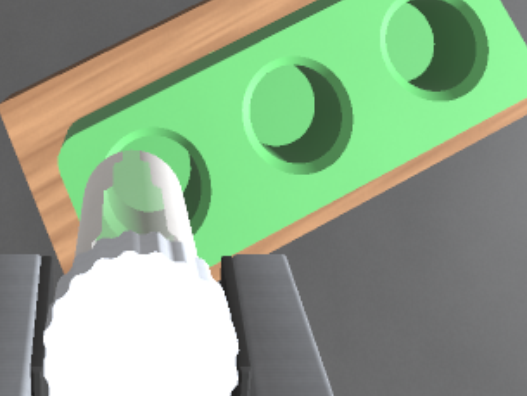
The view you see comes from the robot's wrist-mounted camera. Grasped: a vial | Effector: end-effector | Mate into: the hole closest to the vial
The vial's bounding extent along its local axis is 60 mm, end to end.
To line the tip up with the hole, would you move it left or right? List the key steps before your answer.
Tip at x=133, y=201, hole at x=154, y=188
Gap along the axis ≈ 12.4 mm
Pushed straight in, it lands at x=131, y=188
Its miss has a component of 23.1 px left
Scale that way ≈ 4.44 px/mm
Offset = 23.1 / 4.44 = 5.2 mm
=> Right
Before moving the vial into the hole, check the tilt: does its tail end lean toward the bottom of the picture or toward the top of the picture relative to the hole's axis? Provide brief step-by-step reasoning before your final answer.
Tip at x=133, y=201
50 mm back along its center line: x=138, y=319
If it were straight, that would be at x=142, y=281
The difference has a component of 37.9 px toward the bottom of the picture
At about 7.78 px/mm, that's 37.9 / 7.78 = 4.9 mm
Its tail end leans asin(4.9 / 50) = 6° that way, so its tip points toward the top of the picture
=> Down
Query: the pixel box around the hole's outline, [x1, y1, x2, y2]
[107, 136, 202, 241]
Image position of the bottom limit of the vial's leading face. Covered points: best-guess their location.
x=133, y=250
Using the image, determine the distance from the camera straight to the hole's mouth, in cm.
19.4 cm
